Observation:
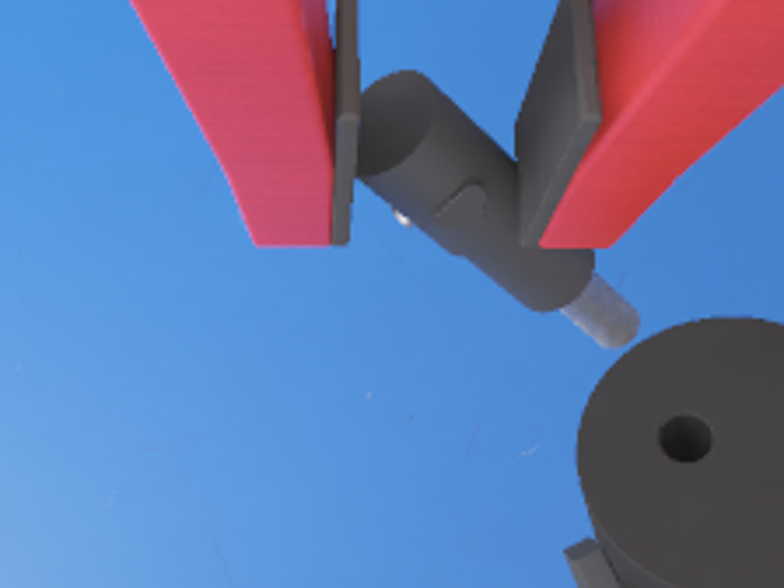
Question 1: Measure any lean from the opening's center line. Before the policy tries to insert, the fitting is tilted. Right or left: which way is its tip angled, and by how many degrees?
Right, 22 degrees
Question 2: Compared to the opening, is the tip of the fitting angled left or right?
Right.
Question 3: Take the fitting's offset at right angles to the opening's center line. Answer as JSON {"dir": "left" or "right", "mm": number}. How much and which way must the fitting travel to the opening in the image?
{"dir": "right", "mm": 7}
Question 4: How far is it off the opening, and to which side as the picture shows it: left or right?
7 mm to the left
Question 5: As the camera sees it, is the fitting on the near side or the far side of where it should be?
the far side
